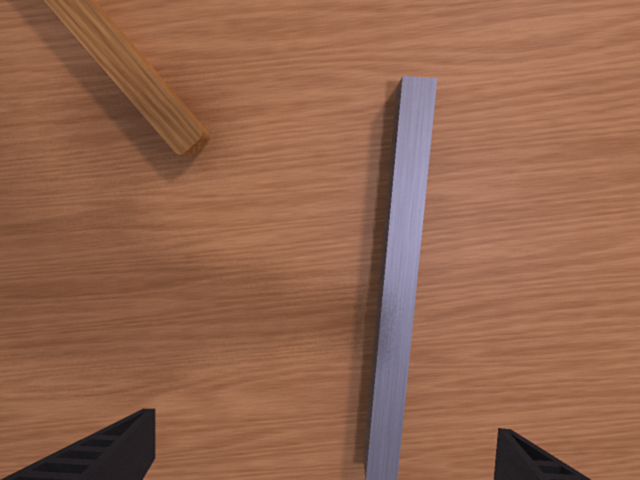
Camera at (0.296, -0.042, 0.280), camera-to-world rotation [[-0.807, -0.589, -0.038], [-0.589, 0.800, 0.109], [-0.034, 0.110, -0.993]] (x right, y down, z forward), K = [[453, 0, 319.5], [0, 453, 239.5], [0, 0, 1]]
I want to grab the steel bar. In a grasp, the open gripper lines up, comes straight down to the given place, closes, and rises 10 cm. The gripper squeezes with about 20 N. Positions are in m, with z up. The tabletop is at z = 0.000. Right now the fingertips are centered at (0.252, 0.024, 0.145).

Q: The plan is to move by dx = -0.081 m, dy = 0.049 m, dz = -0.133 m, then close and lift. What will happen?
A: It swings in the fingers, since they grip too far from its center of mass.

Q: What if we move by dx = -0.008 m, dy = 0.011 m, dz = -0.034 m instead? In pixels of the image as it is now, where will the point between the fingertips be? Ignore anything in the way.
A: (325, 427)
